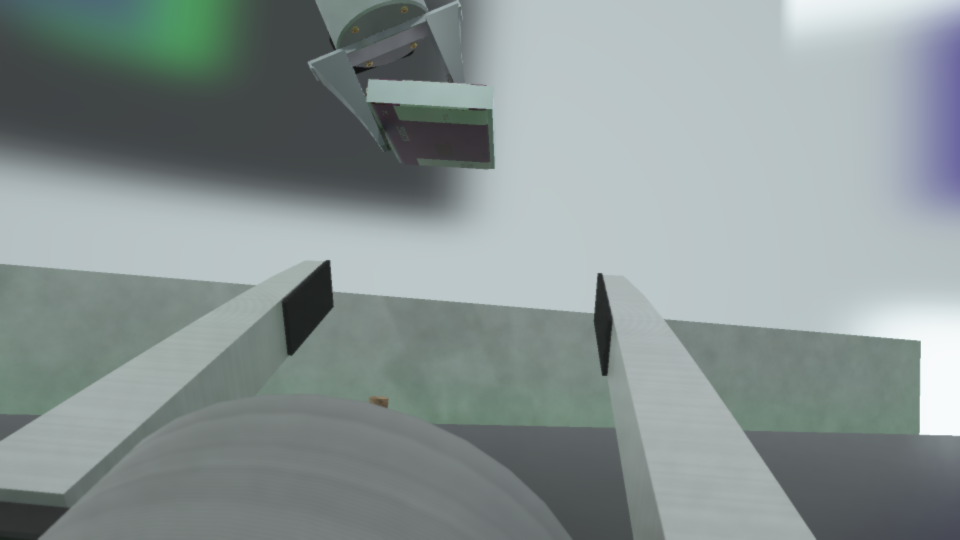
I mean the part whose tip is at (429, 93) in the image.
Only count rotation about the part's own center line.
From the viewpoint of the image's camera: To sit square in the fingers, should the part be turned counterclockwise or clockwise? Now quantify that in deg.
counterclockwise, 28°
